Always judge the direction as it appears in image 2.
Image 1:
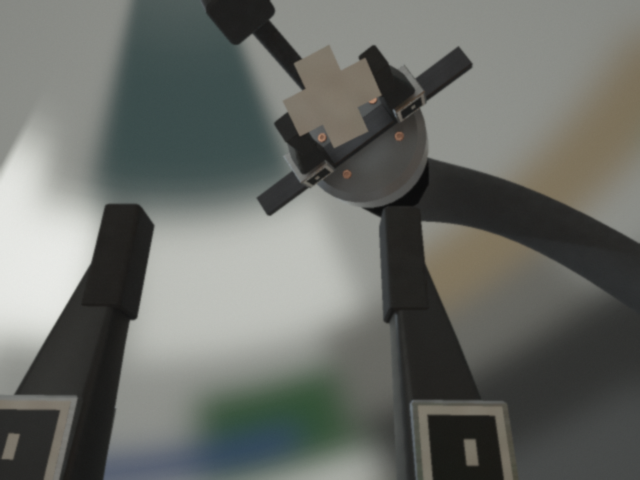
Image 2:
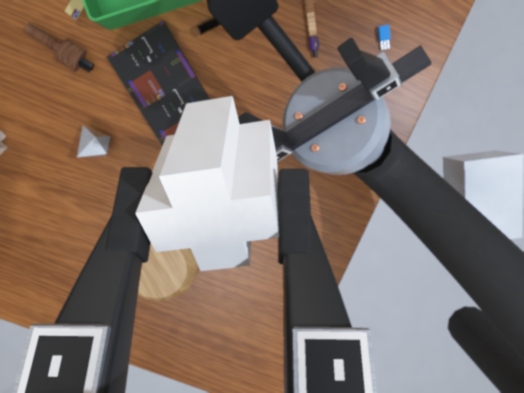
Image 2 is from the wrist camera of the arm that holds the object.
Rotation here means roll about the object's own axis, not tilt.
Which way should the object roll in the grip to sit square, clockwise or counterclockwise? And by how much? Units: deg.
10.5 degrees clockwise
